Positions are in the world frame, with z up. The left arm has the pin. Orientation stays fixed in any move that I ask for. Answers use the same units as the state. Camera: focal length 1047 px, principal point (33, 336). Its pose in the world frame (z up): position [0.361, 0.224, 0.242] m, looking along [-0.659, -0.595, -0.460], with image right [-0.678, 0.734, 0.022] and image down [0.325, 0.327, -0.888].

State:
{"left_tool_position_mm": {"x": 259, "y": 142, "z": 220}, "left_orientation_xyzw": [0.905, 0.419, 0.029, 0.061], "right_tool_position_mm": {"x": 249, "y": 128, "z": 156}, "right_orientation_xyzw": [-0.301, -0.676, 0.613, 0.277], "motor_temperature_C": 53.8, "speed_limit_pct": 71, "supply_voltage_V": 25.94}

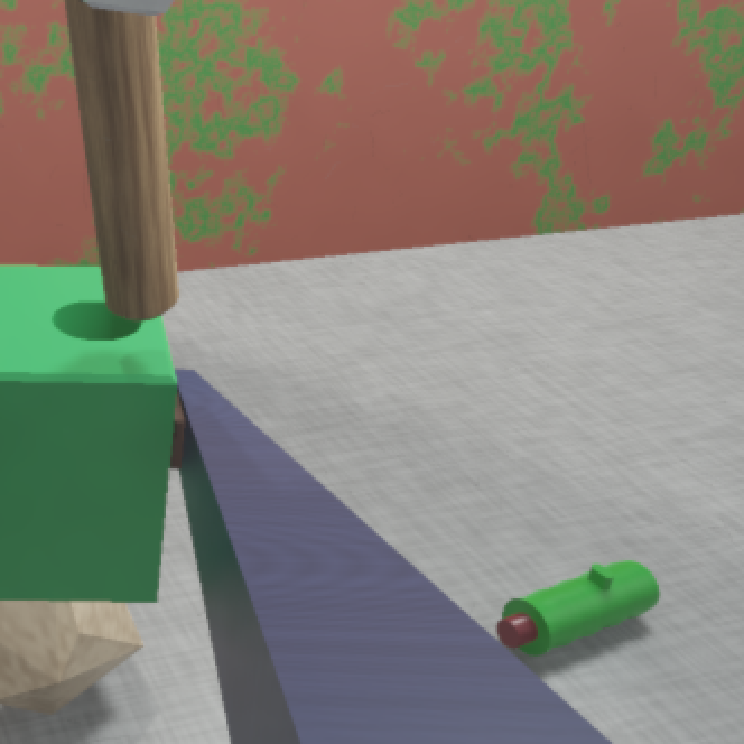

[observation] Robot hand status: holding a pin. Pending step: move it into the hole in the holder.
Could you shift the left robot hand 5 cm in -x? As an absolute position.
{"x": 209, "y": 142, "z": 220}
